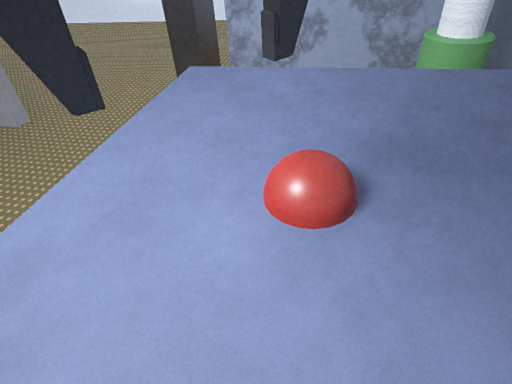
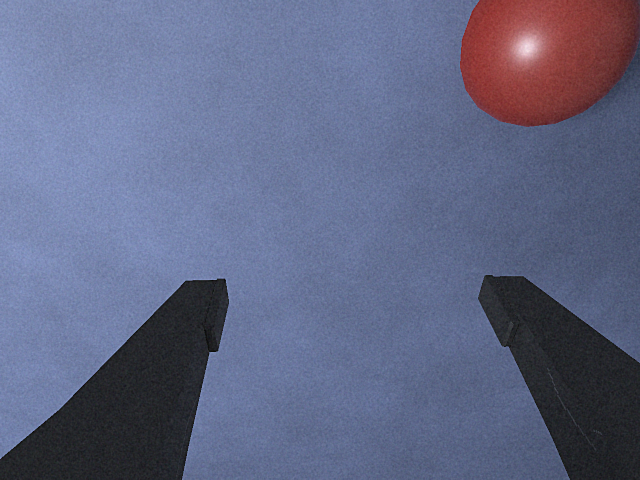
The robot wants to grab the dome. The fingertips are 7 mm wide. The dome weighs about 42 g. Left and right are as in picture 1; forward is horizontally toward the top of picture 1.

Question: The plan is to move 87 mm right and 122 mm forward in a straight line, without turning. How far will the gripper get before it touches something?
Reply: All the way
